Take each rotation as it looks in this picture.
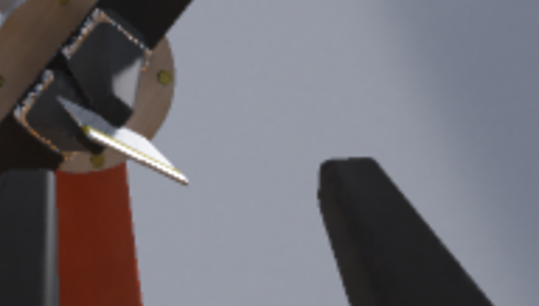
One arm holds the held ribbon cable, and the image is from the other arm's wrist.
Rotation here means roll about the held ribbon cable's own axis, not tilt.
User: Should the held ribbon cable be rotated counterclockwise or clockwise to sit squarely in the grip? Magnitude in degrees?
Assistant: 11° clockwise

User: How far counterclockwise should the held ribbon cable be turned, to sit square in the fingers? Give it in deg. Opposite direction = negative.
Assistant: -11
